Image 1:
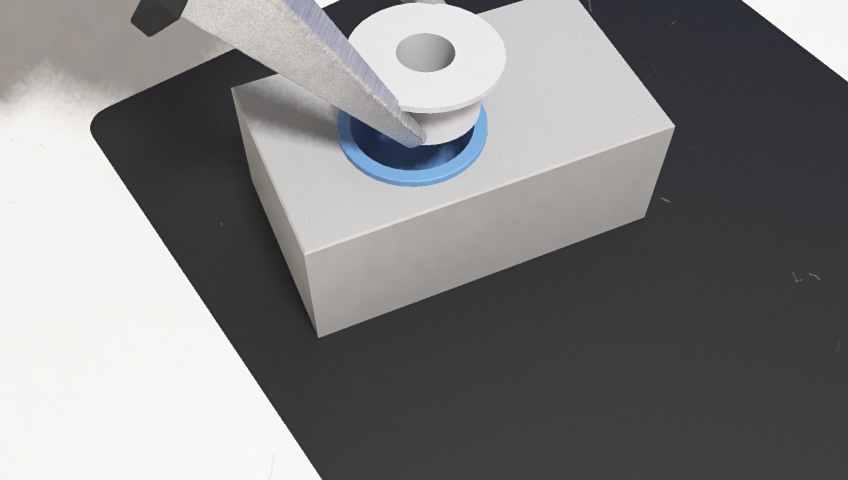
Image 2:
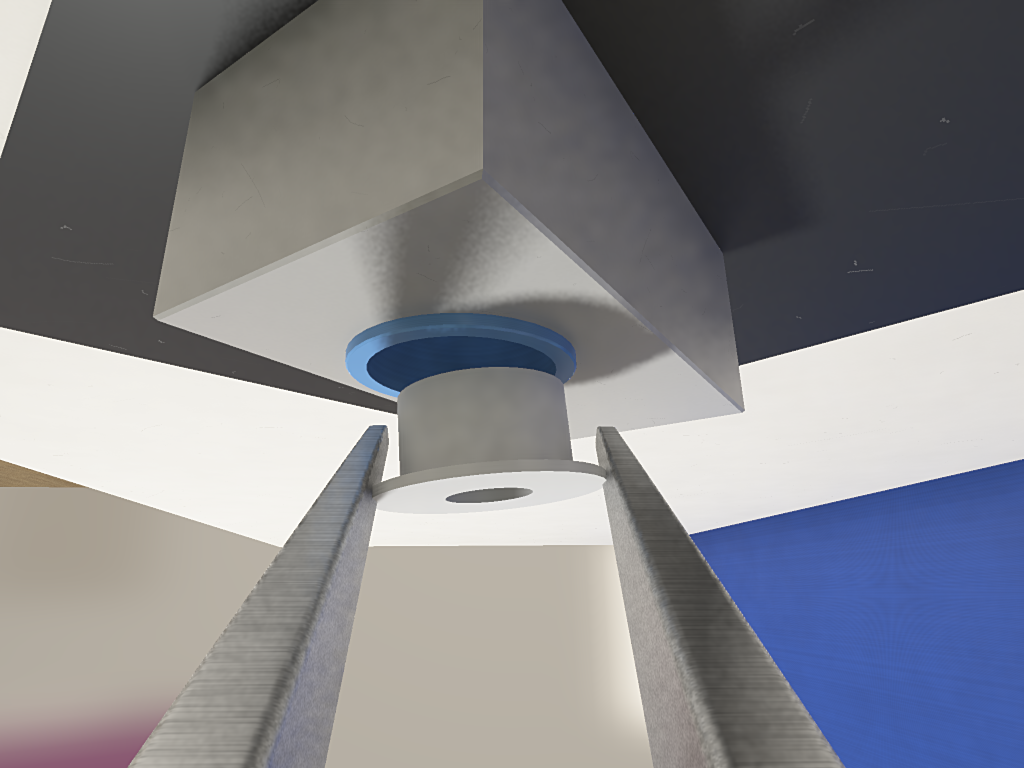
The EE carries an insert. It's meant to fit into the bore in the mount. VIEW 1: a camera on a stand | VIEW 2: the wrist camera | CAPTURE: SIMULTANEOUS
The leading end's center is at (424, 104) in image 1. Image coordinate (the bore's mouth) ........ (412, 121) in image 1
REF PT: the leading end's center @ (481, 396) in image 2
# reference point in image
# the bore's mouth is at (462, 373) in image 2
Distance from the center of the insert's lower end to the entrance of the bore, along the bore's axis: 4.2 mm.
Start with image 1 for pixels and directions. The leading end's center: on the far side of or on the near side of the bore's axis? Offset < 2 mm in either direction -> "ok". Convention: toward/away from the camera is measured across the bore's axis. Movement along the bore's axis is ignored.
Far side
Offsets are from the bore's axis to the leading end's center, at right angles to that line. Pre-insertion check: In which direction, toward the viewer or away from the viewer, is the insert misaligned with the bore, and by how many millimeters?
Away from the viewer, 3.2 mm
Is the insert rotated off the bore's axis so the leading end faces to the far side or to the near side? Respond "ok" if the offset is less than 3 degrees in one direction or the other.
Near side
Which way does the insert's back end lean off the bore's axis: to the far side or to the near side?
Far side
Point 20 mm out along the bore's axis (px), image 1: (412, 75)
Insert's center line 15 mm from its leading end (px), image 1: (425, 67)
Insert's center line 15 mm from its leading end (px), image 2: (487, 468)
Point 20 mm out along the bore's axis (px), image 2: (461, 470)
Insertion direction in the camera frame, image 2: [-0.01, -0.95, 0.32]
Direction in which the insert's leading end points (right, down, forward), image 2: [-0.09, -0.94, 0.32]
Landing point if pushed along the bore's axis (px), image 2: (481, 377)
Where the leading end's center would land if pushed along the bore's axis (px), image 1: (424, 113)
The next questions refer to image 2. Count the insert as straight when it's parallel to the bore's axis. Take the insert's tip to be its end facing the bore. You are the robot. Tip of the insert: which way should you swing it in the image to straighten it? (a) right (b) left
a
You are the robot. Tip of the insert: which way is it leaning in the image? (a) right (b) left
b
